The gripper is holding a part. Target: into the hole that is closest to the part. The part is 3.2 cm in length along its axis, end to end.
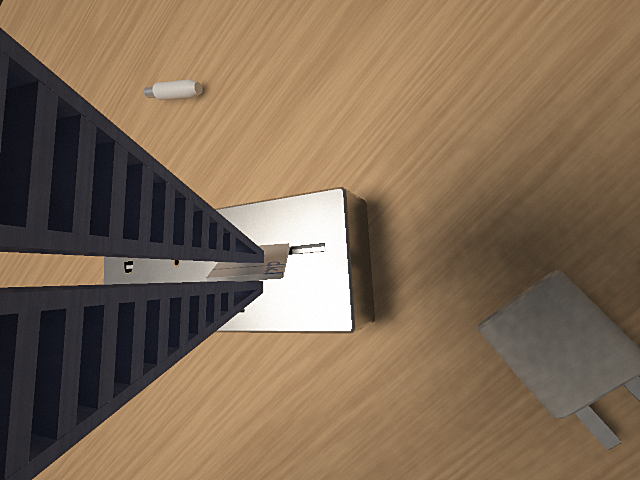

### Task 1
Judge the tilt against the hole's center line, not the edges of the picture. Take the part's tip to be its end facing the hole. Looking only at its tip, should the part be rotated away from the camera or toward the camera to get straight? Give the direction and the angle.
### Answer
Toward the camera, 28°

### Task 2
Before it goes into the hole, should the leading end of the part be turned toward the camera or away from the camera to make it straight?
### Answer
toward

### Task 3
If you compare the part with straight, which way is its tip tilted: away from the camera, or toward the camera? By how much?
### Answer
Away from the camera, 28 degrees

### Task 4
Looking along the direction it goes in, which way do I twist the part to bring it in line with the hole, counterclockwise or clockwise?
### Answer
Twist it 4° counterclockwise.

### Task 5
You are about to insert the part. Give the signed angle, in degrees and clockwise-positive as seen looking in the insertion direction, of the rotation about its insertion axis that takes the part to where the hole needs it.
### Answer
-4°

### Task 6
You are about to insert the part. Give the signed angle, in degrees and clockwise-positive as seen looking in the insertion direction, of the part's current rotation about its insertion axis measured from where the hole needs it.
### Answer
+4°

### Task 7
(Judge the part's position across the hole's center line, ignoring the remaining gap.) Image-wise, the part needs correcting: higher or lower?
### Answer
Higher

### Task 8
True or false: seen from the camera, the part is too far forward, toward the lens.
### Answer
True

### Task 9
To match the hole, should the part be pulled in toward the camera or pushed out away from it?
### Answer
Pushed out

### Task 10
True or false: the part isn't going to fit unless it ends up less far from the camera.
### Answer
False

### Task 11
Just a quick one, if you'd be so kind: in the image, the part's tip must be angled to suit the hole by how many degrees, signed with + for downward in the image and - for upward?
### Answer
+18°

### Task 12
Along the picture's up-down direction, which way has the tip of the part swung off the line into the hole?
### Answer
Upward
